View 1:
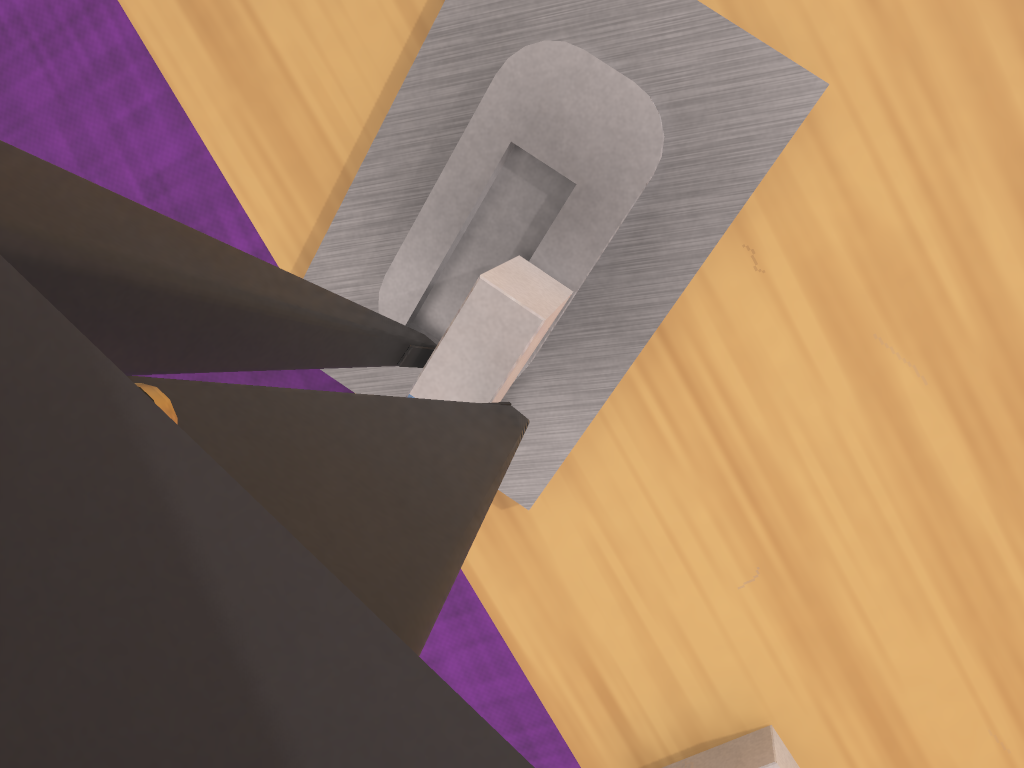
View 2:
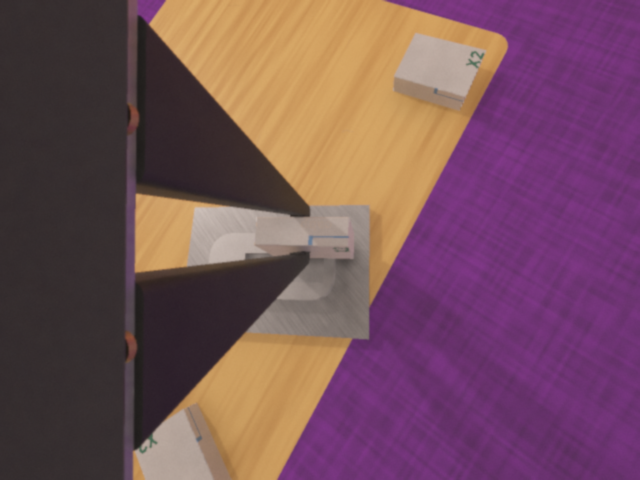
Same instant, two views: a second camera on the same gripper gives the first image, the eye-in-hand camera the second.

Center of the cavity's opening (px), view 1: (486, 258)
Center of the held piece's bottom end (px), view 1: (492, 356)
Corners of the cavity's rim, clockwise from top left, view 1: (511, 141), (576, 184), (464, 366), (404, 326)
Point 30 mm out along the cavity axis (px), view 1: (441, 278)
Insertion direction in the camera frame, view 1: [0.22, -0.26, 0.94]
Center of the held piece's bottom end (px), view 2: (314, 245)
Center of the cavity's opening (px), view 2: (282, 267)
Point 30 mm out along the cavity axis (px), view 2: (263, 257)
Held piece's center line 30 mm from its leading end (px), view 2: (301, 231)
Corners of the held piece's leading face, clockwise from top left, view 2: (277, 233), (354, 234), (353, 258), (275, 257)
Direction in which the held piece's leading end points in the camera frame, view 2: [0.17, 0.23, 0.96]
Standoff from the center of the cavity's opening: 0.01 cm
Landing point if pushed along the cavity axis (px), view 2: (314, 245)
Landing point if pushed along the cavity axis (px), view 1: (493, 356)
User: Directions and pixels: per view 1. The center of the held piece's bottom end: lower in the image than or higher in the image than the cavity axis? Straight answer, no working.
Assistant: Lower
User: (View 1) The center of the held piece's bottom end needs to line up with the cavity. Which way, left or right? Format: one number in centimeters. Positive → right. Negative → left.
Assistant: -0.13
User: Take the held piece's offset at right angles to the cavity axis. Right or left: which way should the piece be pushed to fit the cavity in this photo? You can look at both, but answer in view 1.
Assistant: It should be pushed to the left.
